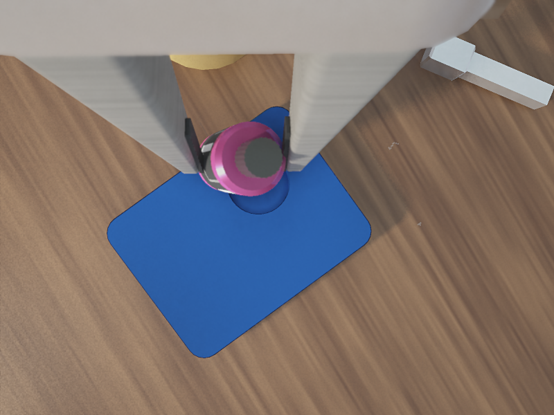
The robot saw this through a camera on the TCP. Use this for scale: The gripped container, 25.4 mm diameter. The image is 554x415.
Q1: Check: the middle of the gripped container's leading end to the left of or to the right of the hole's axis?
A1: left

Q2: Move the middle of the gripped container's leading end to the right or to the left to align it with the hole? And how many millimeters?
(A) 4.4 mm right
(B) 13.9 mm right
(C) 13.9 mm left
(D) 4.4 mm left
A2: B
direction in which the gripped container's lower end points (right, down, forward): [-0.33, -0.08, 0.94]

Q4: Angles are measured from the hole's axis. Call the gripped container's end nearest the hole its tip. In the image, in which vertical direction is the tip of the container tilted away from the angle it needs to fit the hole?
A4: Up

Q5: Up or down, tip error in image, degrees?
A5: Up 3.9°
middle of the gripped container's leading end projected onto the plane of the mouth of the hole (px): x=226, y=162

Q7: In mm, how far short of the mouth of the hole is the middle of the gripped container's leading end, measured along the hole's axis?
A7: Unclear when looking along the axis: about 0 to 11 mm. A look from the side would help.

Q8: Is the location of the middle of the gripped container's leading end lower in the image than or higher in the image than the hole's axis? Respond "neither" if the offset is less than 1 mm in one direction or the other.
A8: higher
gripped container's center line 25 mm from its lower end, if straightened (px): x=220, y=155
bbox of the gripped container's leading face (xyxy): [200, 136, 249, 186]
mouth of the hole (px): x=258, y=182

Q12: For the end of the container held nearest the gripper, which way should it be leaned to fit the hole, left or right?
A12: left
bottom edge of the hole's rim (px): x=258, y=214
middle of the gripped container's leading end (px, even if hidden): x=225, y=161
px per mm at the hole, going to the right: 2.3
